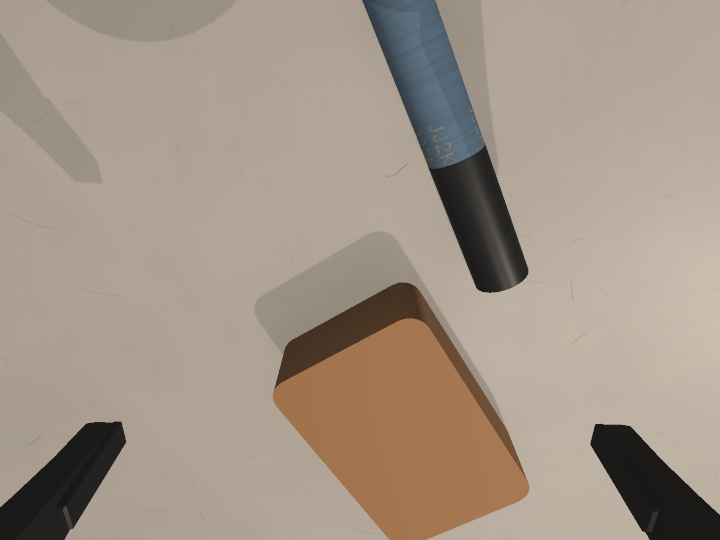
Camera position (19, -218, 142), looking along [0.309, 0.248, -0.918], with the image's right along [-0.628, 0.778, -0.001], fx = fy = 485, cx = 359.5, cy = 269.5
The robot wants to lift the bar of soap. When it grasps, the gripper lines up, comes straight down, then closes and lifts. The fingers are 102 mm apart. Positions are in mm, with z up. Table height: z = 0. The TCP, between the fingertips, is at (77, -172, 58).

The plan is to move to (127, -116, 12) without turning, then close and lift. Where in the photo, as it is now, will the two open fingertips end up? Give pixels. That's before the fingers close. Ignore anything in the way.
(254, 499) and (532, 500)

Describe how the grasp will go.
It slips out as the fingers close.

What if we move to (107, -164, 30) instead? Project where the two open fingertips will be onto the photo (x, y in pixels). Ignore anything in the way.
(142, 439) and (488, 441)
